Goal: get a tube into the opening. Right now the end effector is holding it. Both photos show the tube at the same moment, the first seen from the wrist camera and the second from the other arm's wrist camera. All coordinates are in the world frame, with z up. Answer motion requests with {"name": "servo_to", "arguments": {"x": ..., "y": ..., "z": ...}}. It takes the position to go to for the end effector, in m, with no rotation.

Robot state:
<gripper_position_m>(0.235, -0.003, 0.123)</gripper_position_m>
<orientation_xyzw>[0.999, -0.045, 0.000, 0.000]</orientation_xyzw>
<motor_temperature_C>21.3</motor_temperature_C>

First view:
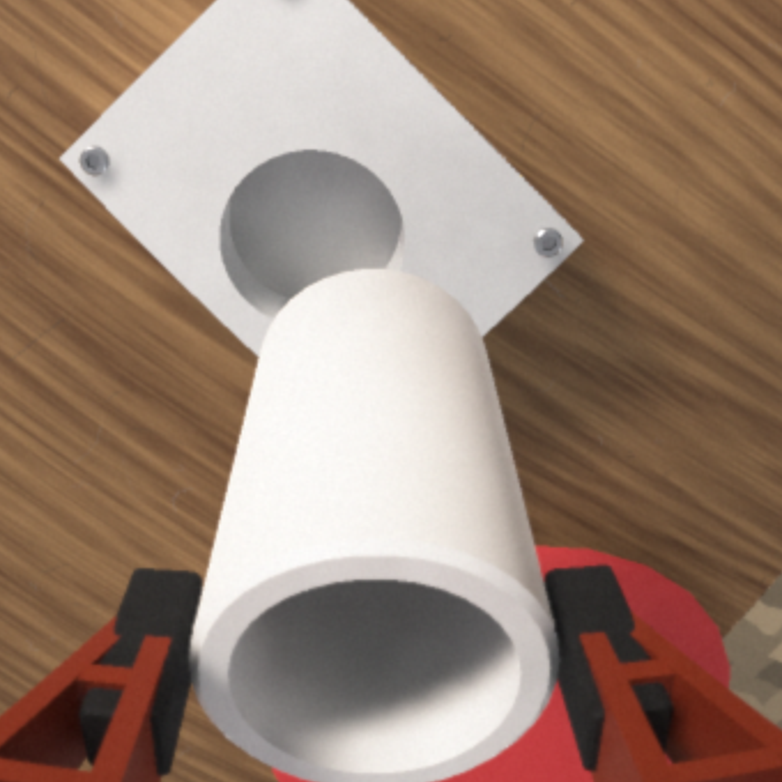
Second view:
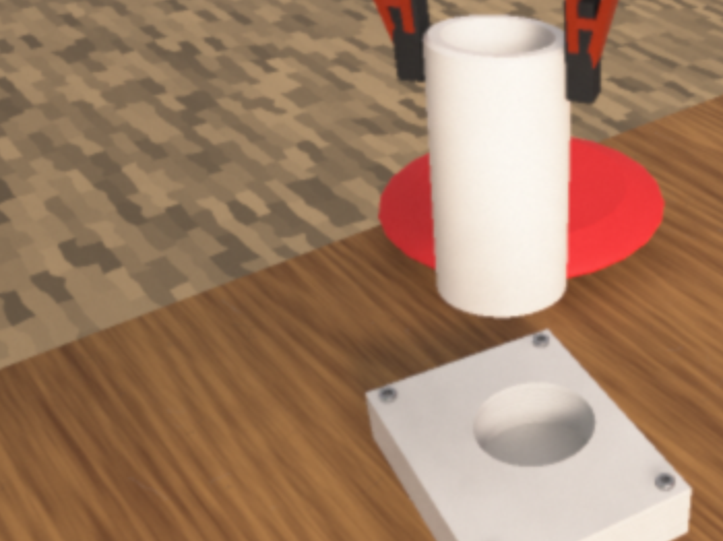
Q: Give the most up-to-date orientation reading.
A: [0.999, -0.045, 0.000, 0.000]

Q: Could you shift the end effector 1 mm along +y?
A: {"name": "servo_to", "arguments": {"x": 0.235, "y": -0.002, "z": 0.123}}

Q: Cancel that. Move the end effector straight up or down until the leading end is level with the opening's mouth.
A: {"name": "servo_to", "arguments": {"x": 0.235, "y": -0.003, "z": 0.079}}
